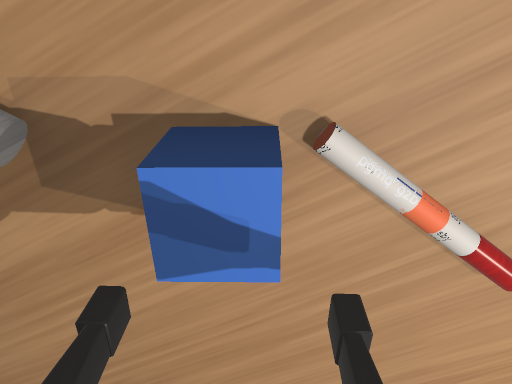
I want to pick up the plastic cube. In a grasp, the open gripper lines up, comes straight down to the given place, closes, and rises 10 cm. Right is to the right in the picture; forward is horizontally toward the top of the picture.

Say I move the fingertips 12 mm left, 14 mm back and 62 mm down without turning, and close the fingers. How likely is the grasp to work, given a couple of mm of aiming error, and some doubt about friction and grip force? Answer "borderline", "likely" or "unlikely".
likely

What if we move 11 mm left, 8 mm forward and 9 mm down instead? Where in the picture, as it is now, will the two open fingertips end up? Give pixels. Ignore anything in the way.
(105, 265) and (296, 271)

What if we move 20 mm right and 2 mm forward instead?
(187, 299) and (390, 306)

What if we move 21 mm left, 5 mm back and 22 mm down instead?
(97, 271) and (265, 277)

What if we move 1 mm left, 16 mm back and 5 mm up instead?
(127, 346) and (322, 353)

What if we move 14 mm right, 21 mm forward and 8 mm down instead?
(169, 238) and (375, 245)

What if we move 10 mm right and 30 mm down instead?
(177, 250) and (341, 255)
